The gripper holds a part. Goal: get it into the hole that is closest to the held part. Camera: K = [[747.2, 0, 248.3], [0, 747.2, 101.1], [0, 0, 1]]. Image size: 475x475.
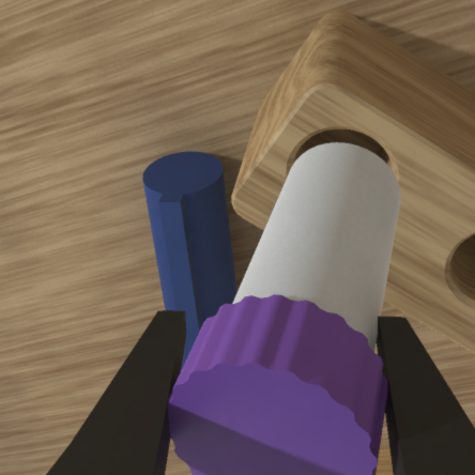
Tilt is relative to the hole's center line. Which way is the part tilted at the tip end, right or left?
Right
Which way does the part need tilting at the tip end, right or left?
Left
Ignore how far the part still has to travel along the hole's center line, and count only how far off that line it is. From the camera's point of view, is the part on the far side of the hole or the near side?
The near side
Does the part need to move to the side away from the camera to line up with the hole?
Yes
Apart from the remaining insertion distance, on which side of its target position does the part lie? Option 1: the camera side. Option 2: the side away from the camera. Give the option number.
1
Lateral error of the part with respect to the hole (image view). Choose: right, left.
Right
